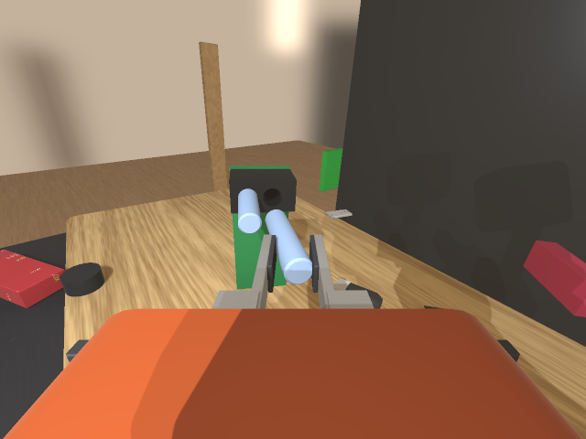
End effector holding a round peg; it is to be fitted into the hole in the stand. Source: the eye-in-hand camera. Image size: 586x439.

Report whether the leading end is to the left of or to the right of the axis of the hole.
Left

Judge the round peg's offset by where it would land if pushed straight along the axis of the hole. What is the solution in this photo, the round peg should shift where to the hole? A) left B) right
B

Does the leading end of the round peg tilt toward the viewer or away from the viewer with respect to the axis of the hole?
Away

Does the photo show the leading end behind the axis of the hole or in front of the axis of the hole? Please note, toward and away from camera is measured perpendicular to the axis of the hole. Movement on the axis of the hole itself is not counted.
Behind

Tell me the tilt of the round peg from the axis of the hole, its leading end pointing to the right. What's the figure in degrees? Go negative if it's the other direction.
-3.7

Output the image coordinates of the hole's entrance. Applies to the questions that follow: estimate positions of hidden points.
x=272, y=197

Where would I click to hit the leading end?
x=275, y=218

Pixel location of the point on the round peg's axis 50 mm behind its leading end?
x=291, y=255

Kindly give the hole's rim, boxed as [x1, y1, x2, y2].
[262, 188, 282, 206]

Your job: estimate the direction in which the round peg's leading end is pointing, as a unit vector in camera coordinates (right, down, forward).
[-0.23, -0.38, 0.90]

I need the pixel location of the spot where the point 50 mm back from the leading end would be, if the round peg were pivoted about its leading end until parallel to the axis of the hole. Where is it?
x=287, y=260

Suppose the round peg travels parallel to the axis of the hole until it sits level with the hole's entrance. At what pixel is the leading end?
x=271, y=202

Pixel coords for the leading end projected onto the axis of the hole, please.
x=277, y=212

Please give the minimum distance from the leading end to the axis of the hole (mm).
5 mm
